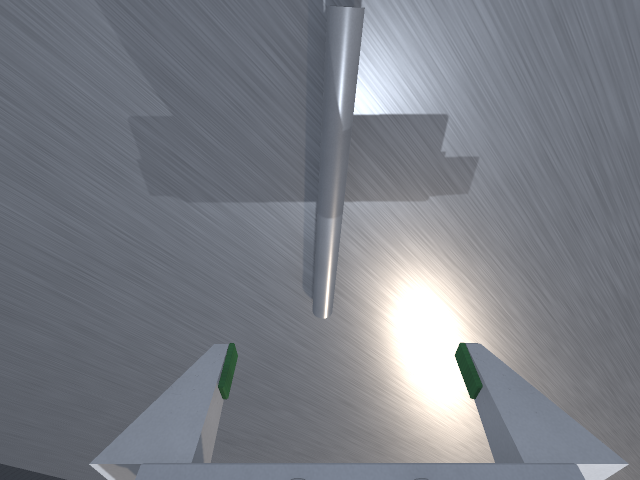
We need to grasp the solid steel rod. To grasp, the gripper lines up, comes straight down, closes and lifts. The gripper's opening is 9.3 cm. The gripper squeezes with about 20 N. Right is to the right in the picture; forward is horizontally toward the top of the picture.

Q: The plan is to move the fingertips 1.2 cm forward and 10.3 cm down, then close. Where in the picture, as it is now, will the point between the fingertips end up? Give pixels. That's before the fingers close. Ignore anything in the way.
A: [336, 200]

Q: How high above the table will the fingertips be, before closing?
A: 0.5 cm

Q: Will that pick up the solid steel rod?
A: Yes
